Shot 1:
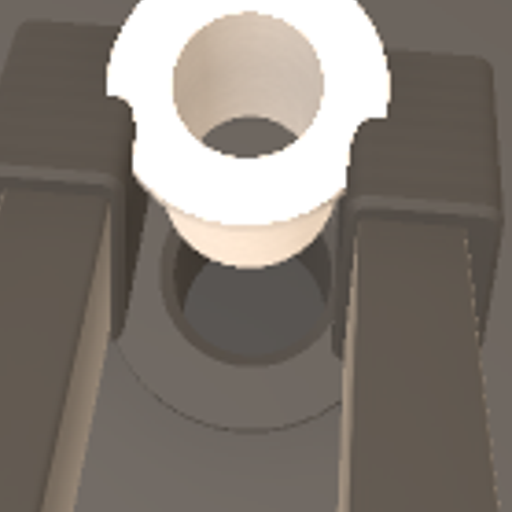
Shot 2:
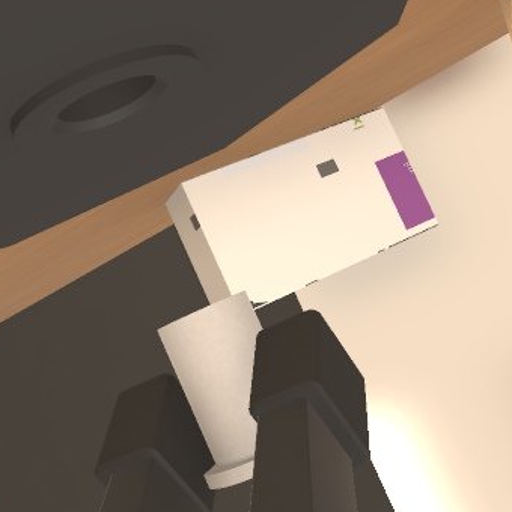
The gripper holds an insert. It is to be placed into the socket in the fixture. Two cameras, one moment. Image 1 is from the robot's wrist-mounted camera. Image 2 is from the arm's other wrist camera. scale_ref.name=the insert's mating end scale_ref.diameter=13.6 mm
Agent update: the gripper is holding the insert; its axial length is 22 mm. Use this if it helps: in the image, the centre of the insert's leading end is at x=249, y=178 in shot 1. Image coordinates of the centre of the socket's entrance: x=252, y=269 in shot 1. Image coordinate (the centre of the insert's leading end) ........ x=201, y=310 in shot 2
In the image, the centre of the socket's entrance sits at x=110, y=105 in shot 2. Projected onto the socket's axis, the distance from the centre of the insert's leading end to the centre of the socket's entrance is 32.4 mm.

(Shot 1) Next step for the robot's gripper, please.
It's lined up and straight, so push it straight in.
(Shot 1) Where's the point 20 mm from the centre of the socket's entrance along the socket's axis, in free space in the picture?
x=251, y=216
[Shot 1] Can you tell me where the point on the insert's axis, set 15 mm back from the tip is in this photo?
x=248, y=118
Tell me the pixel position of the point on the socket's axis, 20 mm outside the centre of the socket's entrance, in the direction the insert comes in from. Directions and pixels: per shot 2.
x=166, y=230
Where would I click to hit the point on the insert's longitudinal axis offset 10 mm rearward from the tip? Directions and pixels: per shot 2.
x=230, y=375
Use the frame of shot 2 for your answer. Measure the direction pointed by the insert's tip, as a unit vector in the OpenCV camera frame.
[-0.41, -0.91, 0.07]
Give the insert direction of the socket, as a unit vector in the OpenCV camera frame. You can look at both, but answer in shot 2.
[-0.41, -0.91, 0.07]
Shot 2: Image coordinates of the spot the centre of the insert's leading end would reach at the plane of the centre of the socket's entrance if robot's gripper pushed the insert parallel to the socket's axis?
x=109, y=105
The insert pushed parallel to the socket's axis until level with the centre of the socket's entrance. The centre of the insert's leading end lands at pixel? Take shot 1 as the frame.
x=252, y=271
